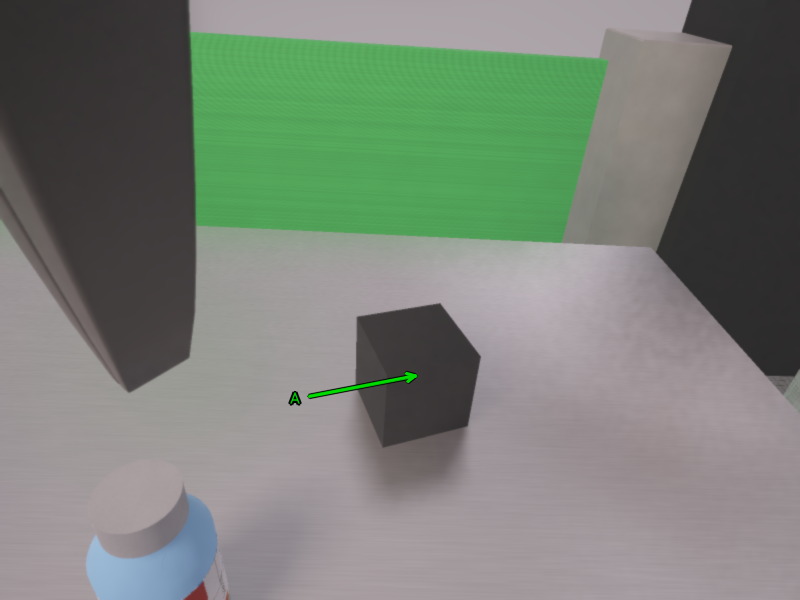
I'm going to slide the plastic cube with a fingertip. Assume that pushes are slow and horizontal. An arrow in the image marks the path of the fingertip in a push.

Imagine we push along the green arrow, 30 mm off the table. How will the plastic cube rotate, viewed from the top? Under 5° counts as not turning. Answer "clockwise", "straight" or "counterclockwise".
counterclockwise
